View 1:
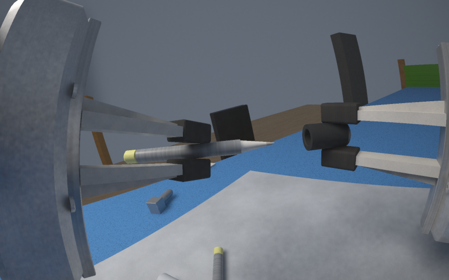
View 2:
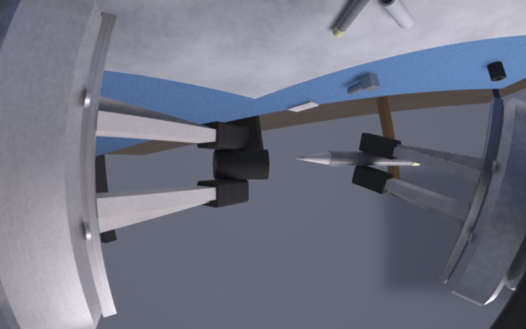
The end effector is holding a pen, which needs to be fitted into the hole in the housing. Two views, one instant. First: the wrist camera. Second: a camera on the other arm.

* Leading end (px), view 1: (274, 143)
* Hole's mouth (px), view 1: (307, 137)
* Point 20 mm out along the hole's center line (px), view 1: (273, 141)
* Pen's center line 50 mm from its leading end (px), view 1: (190, 151)
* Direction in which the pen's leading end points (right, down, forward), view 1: [0.99, -0.10, -0.03]
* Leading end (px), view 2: (295, 158)
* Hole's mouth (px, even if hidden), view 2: (267, 164)
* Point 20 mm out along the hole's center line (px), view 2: (305, 164)
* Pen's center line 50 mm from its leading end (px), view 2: (371, 158)
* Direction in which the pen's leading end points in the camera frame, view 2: [-0.99, 0.00, -0.12]
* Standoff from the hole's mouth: 17 mm
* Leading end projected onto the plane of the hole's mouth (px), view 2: (264, 157)
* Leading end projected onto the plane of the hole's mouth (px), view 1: (300, 140)
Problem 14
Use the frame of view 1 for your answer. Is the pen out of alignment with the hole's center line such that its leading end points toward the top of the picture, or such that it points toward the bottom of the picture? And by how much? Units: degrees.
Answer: 0°
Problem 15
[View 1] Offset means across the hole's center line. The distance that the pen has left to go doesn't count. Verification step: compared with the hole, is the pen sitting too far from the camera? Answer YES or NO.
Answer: YES
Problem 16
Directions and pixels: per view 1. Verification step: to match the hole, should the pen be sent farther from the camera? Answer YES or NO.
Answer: NO
